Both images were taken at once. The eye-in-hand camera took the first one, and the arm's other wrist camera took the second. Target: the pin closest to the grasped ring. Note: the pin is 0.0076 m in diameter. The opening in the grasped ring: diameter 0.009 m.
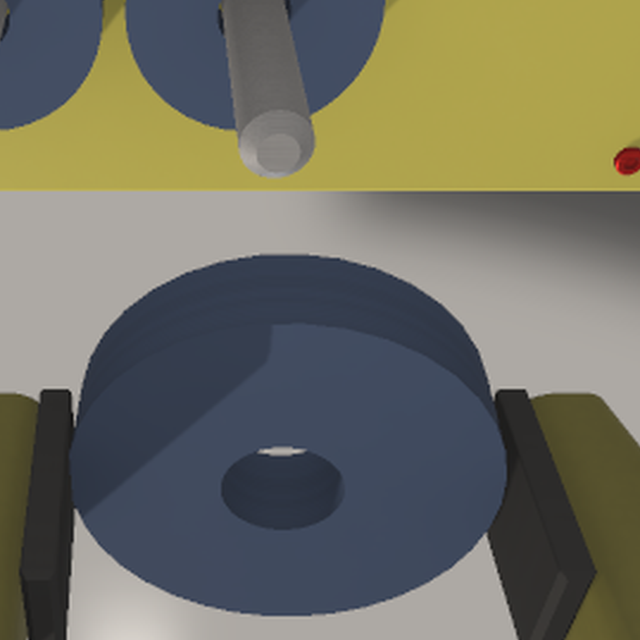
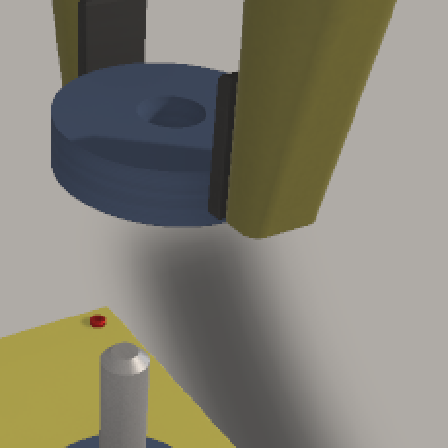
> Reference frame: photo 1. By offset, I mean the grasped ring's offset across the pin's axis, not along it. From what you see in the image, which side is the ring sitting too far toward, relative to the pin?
The left
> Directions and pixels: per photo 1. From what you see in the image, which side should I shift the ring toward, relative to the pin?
The right
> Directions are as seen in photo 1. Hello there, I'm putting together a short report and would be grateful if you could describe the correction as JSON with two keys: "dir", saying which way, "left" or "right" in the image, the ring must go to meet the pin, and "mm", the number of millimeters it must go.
{"dir": "right", "mm": 3.2}
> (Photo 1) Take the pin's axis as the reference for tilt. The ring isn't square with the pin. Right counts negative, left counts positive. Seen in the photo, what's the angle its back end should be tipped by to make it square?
-4.3°
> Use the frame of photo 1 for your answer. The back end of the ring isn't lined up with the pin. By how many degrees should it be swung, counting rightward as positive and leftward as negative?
+4.3°
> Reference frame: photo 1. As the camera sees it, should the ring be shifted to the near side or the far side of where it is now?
the near side
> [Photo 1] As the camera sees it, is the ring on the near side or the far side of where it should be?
the far side
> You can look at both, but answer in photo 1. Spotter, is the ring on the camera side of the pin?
No
